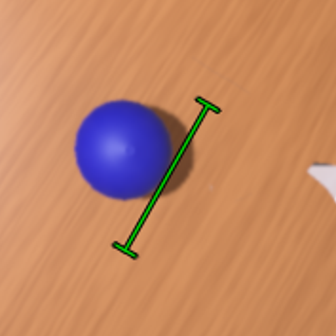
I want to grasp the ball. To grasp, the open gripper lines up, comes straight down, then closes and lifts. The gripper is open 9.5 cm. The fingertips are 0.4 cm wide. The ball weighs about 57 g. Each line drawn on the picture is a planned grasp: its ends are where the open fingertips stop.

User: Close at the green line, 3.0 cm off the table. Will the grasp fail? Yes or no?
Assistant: Yes
